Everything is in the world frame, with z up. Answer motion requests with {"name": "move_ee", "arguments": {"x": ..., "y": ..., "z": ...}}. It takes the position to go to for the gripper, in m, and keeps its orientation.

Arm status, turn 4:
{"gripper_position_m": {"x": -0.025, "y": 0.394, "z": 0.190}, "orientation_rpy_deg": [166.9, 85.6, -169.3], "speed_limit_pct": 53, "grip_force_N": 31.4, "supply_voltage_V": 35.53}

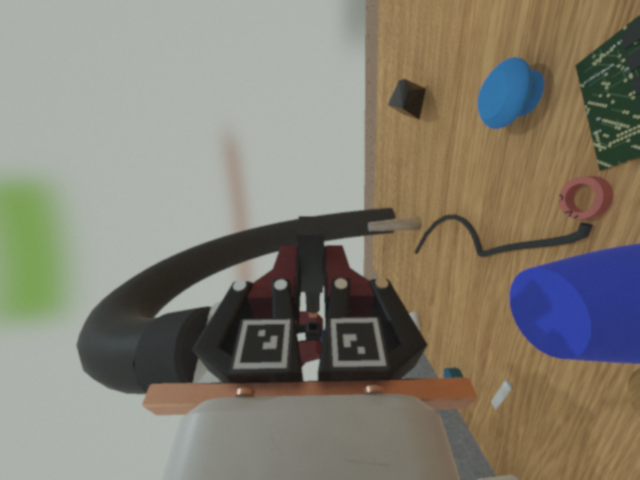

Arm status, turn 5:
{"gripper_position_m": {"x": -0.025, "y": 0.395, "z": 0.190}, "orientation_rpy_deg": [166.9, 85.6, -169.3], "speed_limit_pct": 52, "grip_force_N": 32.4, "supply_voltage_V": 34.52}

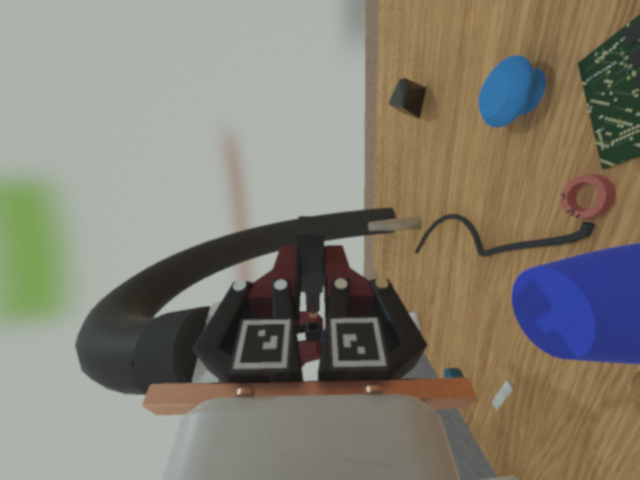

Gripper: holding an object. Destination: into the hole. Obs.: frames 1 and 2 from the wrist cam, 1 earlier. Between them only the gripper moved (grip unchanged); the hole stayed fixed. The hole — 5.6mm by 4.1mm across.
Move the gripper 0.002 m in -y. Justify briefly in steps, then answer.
Now at {"x": -0.025, "y": 0.395, "z": 0.190}
Move by {"x": 0.000, "y": -0.002, "z": 0.000}
x: -0.025 + 0.000 = -0.025
y: 0.395 - 0.002 = 0.393
z: 0.190 + 0.000 = 0.190
Answer: {"name": "move_ee", "arguments": {"x": -0.025, "y": 0.393, "z": 0.190}}
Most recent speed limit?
52%
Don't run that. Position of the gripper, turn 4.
{"x": -0.025, "y": 0.394, "z": 0.190}
